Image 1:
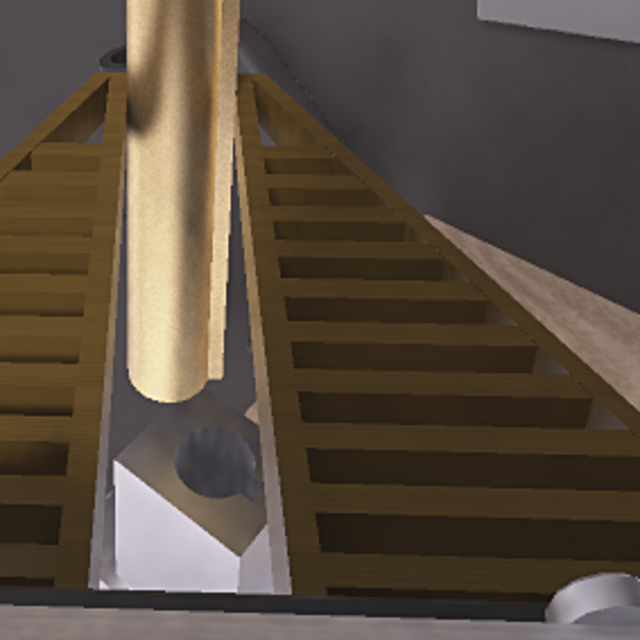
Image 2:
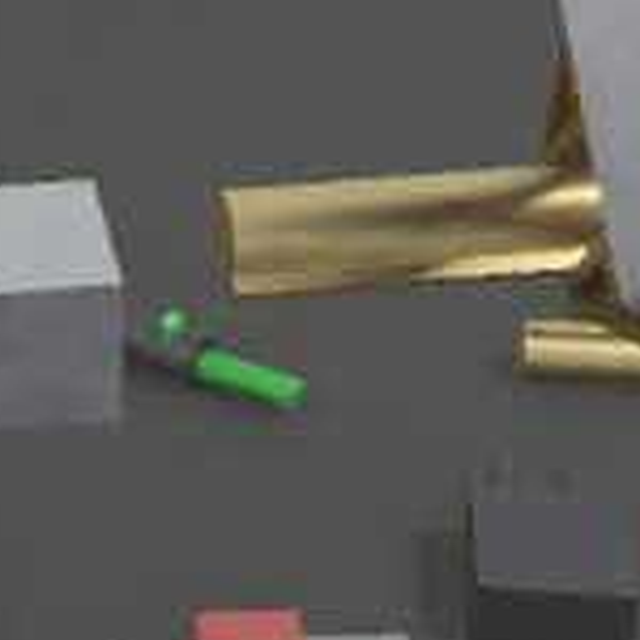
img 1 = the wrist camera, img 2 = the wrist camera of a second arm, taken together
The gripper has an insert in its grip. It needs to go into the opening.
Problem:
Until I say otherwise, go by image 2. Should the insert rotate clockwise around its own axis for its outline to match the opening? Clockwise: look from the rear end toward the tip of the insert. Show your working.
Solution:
Across its tip, its midline runs from (216, 186) to (231, 291)
Matched to the opening, that would run from (213, 210) to (235, 268)
So it's rolled about 39° anticlockwise
Answer: yes

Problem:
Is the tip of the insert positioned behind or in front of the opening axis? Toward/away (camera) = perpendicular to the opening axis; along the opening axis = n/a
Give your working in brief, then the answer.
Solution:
Image 2: tip at (224, 238), opening at (106, 297)
Image 1: tip at (168, 368), opening at (214, 461)
Let g be the gap along the axis, d the offset away from image 2's camera, and s the offset downward in image 2
s ≈ -5.0 mm
In image 2 it looks 12.7 mm out along the axis: 0.99 g - 0.13 d = 12.7
In image 1 it looks 9.6 mm out along the axis: 0.62 g + 0.73 d + 0.29 s = 9.6
Solving: g = 13.3 mm, d = 3.8 mm
Answer: behind

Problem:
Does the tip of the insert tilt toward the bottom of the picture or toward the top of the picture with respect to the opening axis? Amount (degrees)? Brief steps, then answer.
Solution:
Tip at (224, 238)
30 mm back along its center line: (505, 216)
If it were straight, that would be at (505, 216)
The difference has a component of 0.0 px toward the bottom of the picture
At about 9.56 px/mm, that's 0.0 / 9.56 = 0.0 mm
Its rear end leans asin(0.0 / 30) = 0° that way
Answer: 0 deg

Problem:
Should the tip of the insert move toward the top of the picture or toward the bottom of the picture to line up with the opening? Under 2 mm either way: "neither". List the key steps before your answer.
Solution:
Tip at (224, 238), opening at (106, 297)
Gap along the axis ≈ 13.3 mm
Pushed straight in, it lands at (96, 249)
Its miss has a component of 49.4 px toward the top of the picture
Scale that way ≈ 9.83 px/mm
Offset = 49.4 / 9.83 = 5.0 mm
Answer: down
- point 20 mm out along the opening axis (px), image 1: (219, 344)
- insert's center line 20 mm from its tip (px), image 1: (170, 241)
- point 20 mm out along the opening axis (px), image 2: (300, 281)
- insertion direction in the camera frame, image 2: [-0.99, 0.08, -0.10]
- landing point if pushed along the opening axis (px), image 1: (167, 444)
